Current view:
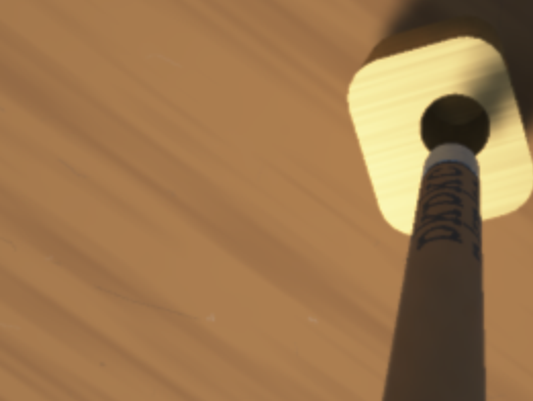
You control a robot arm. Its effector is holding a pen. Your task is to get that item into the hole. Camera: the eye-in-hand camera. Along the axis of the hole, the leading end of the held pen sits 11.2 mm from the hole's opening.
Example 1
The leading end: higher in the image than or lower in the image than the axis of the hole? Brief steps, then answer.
Leading end at (451, 169), hole at (454, 128)
Gap along the axis ≈ 11.2 mm
Pushed straight in, it lands at (452, 152)
Its miss has a component of 23.6 px toward the bottom of the picture
Scale that way ≈ 5.66 px/mm
Offset = 23.6 / 5.66 = 4.2 mm
Answer: Lower
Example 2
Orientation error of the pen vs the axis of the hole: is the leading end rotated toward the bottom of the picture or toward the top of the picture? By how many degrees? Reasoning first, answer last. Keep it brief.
Leading end at (451, 169)
50 mm back along its center line: (442, 297)
If it were straight, that would be at (442, 292)
The difference has a component of 4.5 px toward the bottom of the picture
At about 8.47 px/mm, that's 4.5 / 8.47 = 0.5 mm
Its rear end leans asin(0.5 / 50) = 1° that way, so its leading end points toward the top of the picture
Answer: 1° up
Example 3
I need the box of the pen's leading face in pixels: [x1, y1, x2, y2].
[429, 148, 473, 191]
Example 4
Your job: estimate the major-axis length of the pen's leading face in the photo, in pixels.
45
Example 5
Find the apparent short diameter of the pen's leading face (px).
43
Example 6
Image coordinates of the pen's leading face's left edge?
(429, 169)
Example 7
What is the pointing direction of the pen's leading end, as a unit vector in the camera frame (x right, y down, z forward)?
[0.02, -0.20, 0.98]
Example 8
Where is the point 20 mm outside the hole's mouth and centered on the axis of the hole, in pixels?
(452, 159)
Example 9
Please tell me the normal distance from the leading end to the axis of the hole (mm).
4.2
